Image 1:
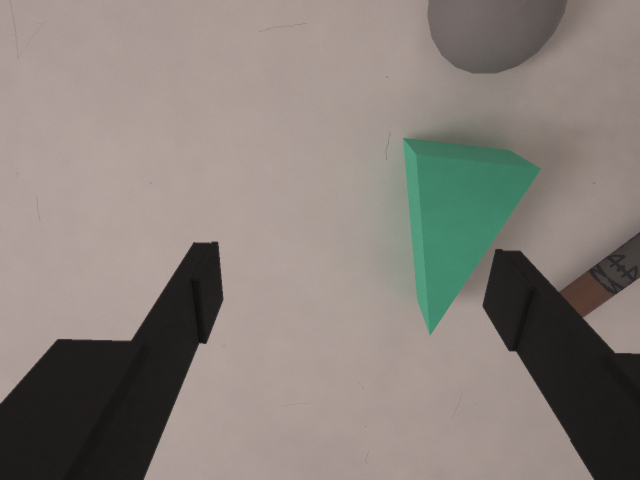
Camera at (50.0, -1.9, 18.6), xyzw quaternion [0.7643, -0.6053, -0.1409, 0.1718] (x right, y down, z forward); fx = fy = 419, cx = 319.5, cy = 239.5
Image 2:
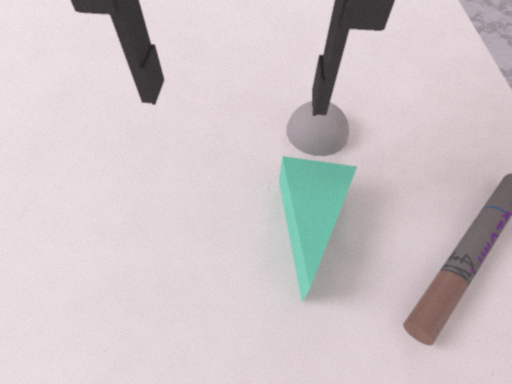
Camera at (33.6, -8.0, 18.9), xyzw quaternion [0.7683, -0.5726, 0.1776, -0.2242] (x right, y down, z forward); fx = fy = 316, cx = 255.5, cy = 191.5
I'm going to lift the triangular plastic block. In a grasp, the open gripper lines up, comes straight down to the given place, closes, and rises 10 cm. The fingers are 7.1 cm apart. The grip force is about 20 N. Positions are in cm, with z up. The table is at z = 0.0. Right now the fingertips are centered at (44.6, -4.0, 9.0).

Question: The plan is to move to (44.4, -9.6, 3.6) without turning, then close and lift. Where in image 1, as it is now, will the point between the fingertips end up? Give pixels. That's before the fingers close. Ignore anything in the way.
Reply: (480, 239)

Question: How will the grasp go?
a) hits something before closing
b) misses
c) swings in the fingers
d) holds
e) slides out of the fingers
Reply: b

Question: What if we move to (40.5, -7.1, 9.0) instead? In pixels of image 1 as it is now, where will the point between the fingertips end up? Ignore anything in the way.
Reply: (415, 405)

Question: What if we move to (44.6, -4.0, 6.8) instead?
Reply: (350, 238)

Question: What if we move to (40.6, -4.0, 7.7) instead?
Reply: (320, 356)

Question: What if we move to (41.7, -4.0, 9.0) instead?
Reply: (328, 358)

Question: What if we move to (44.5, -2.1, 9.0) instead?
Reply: (285, 266)

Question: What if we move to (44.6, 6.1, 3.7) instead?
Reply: (72, 143)

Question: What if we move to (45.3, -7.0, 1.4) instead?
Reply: (414, 185)
